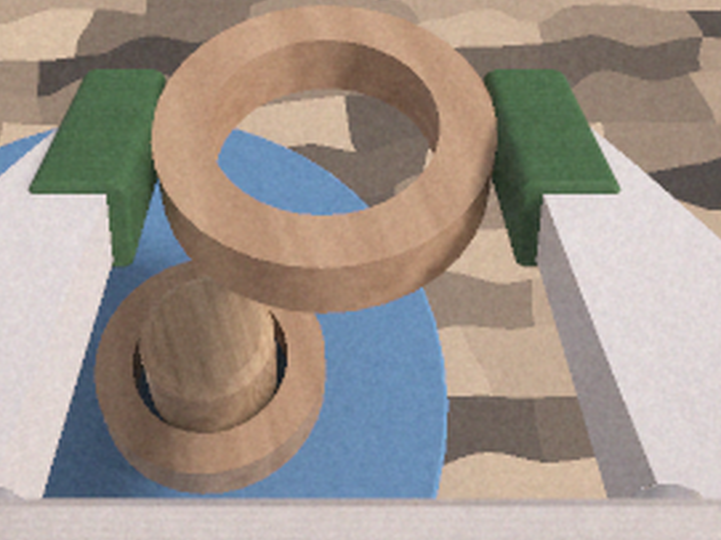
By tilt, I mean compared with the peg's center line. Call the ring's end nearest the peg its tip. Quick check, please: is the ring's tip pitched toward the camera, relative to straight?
Yes

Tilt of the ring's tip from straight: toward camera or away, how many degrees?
Toward, 2°

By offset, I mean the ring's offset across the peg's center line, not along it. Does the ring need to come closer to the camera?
No.

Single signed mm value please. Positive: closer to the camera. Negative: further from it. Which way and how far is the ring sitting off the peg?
11

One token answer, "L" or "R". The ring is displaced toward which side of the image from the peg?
R

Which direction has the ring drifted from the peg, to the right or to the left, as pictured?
It has drifted to the right.
